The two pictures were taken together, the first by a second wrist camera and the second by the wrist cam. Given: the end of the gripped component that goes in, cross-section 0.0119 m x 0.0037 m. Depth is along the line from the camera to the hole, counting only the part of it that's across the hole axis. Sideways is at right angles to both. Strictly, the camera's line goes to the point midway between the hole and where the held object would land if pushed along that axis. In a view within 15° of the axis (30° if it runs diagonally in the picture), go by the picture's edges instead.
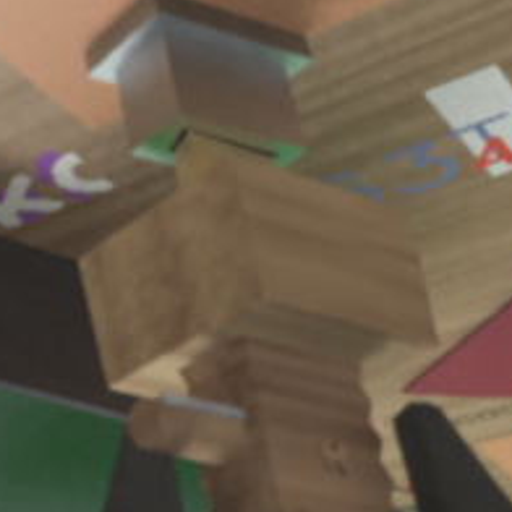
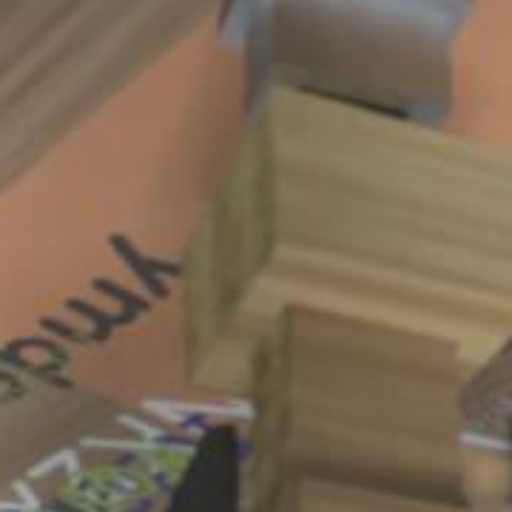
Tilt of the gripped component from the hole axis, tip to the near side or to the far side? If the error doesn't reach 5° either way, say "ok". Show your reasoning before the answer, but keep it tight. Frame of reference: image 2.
If it were straight, the gripped component would be seen about 47° from end-on
It's seen about 47° from end-on
Its back end leans 47 - 47 = 0°
Answer: ok
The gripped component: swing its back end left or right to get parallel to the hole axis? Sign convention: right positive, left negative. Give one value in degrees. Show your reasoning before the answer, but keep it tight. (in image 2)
Tip at (347, 117)
30 mm back along its center line: (354, 414)
If it were straight, that would be at (354, 414)
The difference has a component of 0.2 px right
At about 12.9 px/mm, that's 0.2 / 12.9 = 0.0 mm
Its back end leans asin(0.0 / 30) = 0° that way
Answer: 0
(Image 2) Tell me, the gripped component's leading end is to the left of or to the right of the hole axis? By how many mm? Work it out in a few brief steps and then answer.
Tip at (347, 117), hole at (347, 116)
Gap along the axis ≈ 0.2 mm
Pushed straight in, it lands at (347, 116)
Its miss has a component of 0.1 px right
Scale that way ≈ 11.61 px/mm
Offset = 0.1 / 11.61 = 0.0 mm
Answer: 0.0 mm
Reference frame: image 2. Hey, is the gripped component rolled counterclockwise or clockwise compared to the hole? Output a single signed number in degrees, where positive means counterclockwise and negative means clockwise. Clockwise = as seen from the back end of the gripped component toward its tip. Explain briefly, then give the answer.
Across its tip, its midline runs from (289, 100) to (403, 133)
Matched to the hole, that would run from (288, 102) to (405, 131)
So it's rolled about 3° clockwise
Answer: -3
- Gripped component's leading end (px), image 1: (219, 153)
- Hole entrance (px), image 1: (219, 152)
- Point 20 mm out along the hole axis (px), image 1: (259, 326)
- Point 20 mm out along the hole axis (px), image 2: (351, 306)
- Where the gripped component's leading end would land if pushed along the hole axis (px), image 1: (219, 152)
